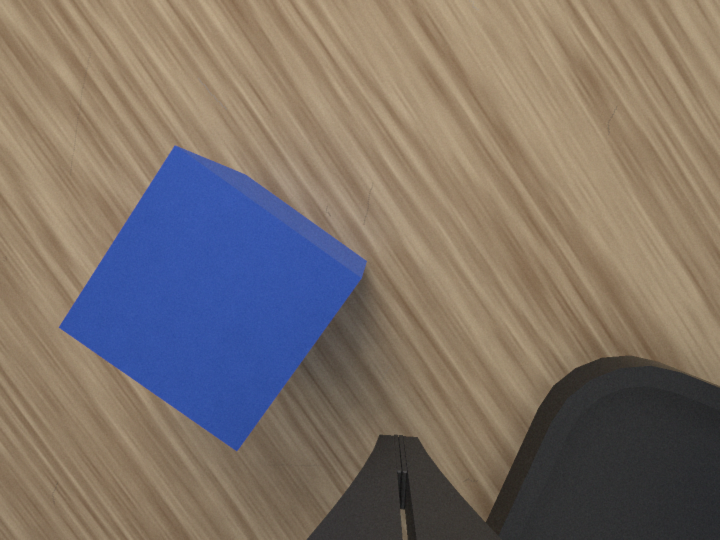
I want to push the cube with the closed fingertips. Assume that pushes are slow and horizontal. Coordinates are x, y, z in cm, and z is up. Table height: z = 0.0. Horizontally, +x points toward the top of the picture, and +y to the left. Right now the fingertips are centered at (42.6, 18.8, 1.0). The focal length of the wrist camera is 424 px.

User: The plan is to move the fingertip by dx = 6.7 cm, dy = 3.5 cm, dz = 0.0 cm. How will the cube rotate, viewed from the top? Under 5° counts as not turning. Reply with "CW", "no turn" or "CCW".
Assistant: CCW

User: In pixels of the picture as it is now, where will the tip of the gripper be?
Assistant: (283, 240)

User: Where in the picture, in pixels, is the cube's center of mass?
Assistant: (242, 288)

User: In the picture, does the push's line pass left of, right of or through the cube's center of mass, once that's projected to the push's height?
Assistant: Right of it
